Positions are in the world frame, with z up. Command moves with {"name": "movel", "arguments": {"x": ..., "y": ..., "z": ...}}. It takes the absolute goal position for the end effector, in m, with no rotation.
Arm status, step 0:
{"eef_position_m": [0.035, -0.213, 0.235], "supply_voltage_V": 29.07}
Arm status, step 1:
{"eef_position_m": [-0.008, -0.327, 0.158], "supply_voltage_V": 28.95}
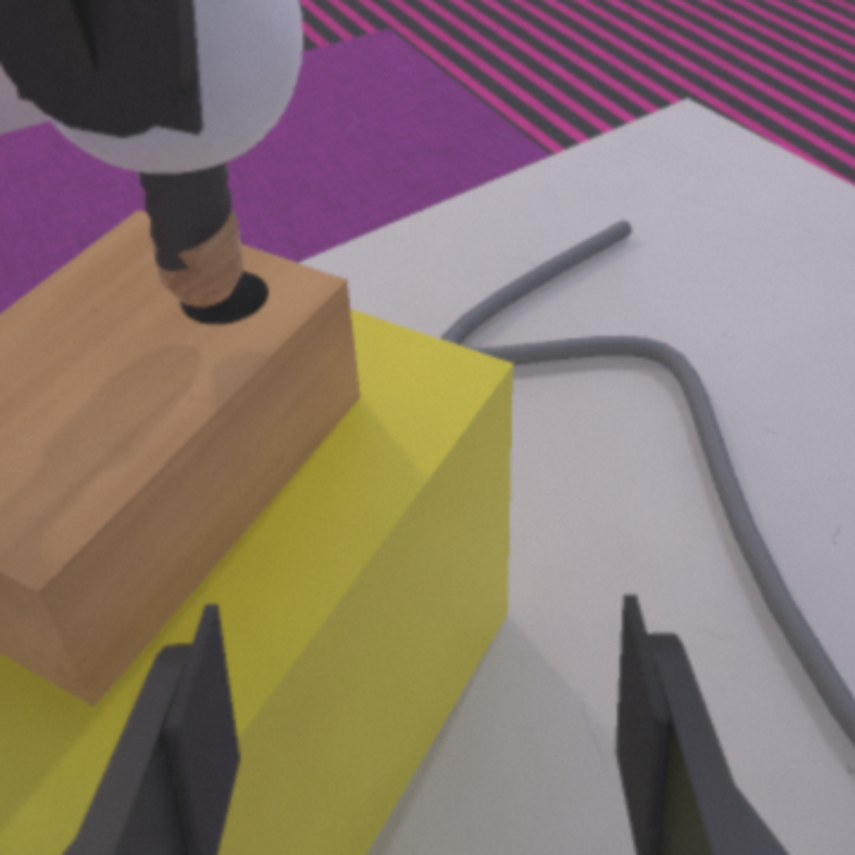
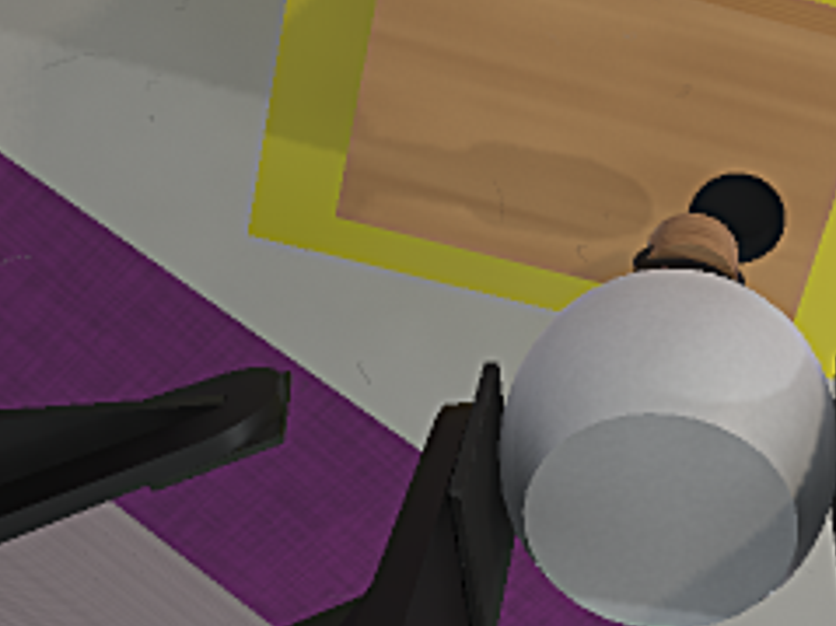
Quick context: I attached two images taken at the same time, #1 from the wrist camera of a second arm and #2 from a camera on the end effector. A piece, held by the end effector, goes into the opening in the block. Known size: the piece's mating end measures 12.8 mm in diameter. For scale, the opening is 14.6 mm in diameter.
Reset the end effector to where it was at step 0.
{"name": "movel", "arguments": {"x": 0.035, "y": -0.213, "z": 0.235}}
